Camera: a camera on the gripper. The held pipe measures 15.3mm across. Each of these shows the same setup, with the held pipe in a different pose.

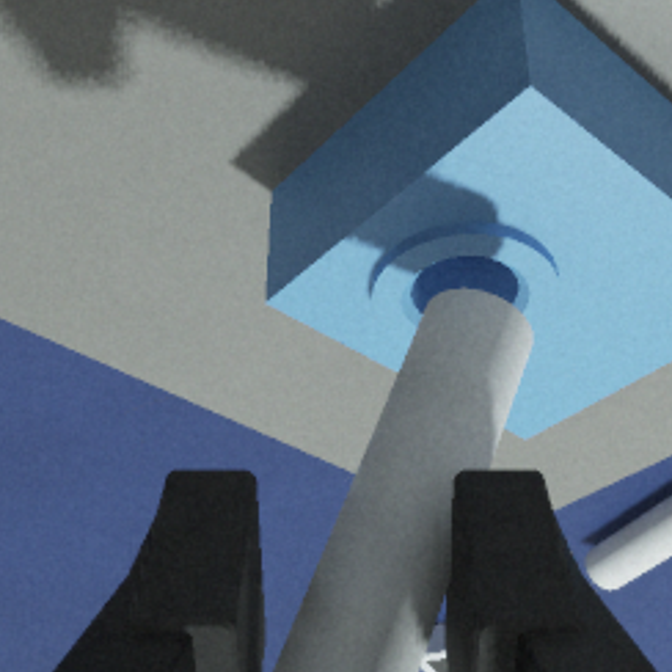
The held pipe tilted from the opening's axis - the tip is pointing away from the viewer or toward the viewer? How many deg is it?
away, 3°
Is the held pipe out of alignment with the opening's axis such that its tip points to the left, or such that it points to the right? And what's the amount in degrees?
right, 20°
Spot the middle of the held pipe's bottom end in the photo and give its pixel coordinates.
[478, 328]
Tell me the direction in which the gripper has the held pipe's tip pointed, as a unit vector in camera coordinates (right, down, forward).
[0.34, -0.81, 0.48]

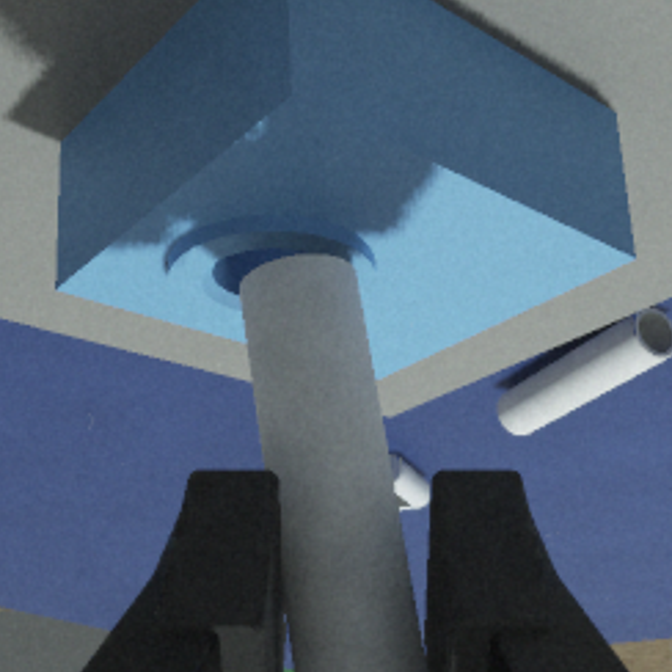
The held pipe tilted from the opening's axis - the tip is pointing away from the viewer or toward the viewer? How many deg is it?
0°
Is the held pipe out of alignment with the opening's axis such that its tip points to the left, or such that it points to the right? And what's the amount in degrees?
left, 6°
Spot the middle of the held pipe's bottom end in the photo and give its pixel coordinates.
[298, 283]
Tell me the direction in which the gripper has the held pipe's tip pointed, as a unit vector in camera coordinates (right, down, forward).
[-0.16, -0.95, 0.27]

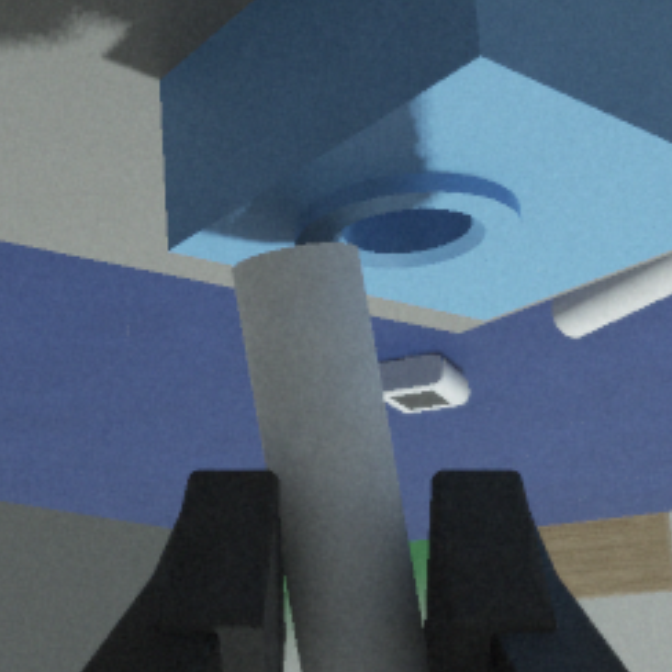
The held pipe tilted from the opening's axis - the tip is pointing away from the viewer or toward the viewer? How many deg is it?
toward, 9°
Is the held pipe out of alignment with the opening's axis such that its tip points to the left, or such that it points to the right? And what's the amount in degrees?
left, 5°
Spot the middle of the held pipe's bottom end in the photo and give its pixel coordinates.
[295, 260]
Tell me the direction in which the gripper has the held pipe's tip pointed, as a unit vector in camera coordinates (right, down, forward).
[-0.17, -0.99, 0.00]

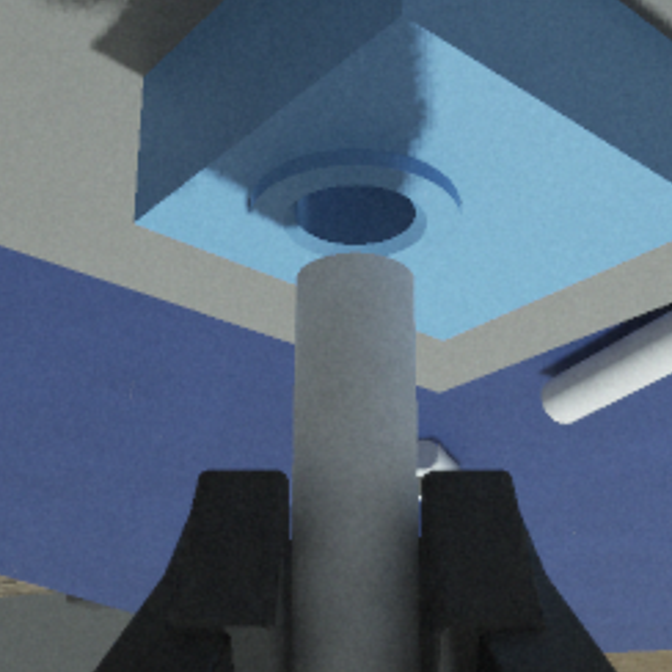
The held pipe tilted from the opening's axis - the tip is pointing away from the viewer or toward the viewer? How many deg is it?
0°
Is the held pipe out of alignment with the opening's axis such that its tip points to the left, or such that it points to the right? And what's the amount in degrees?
0°
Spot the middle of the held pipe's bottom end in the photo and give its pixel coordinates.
[355, 281]
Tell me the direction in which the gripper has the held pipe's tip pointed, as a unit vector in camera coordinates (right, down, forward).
[0.00, -0.96, 0.28]

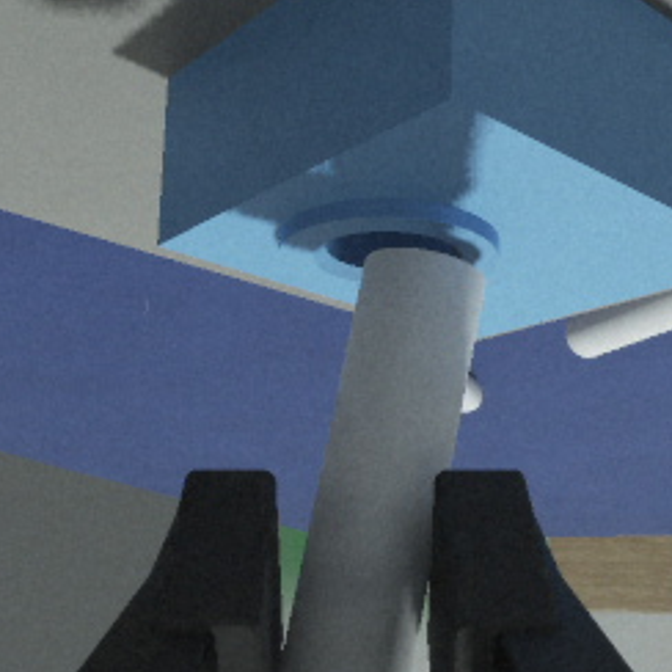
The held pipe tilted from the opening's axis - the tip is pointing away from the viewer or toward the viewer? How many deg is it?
away, 1°
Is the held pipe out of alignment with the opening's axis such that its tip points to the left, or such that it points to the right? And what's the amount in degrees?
right, 10°
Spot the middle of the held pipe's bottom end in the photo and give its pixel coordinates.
[425, 272]
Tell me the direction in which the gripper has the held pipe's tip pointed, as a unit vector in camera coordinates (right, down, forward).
[0.20, -0.97, 0.15]

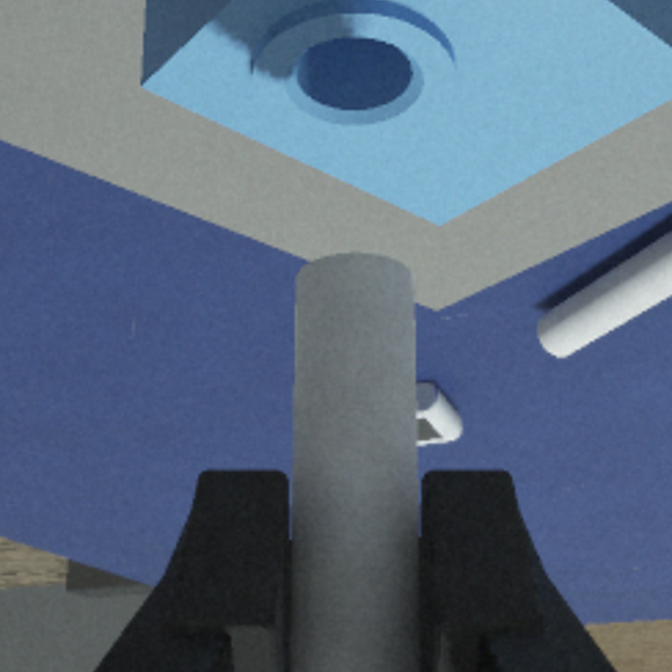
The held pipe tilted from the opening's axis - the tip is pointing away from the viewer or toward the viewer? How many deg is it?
0°
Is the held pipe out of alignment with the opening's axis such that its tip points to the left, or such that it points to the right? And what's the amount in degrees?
0°
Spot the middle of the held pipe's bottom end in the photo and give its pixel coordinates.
[355, 281]
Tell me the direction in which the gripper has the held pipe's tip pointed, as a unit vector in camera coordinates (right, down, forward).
[0.00, -0.96, 0.28]

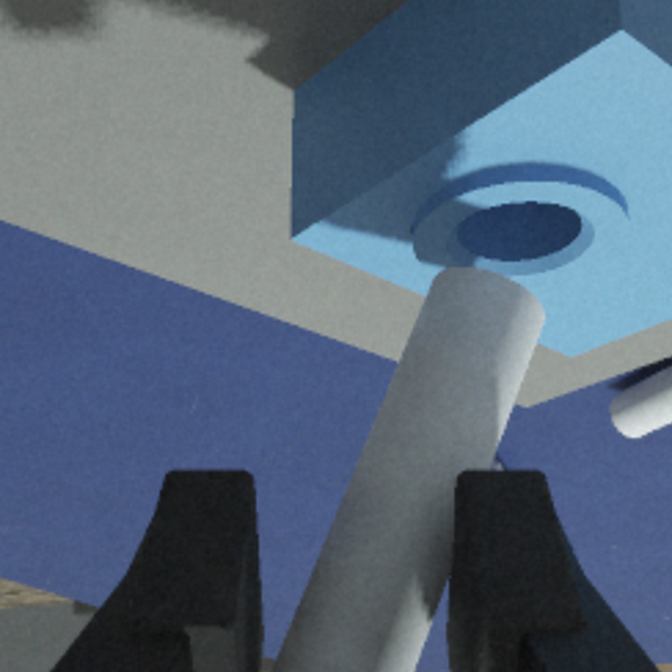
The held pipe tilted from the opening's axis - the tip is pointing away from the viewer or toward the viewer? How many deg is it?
away, 4°
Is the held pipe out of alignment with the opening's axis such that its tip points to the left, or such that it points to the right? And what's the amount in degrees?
right, 21°
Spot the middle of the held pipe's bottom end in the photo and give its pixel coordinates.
[487, 301]
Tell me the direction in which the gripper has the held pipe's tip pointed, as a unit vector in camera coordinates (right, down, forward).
[0.36, -0.89, 0.28]
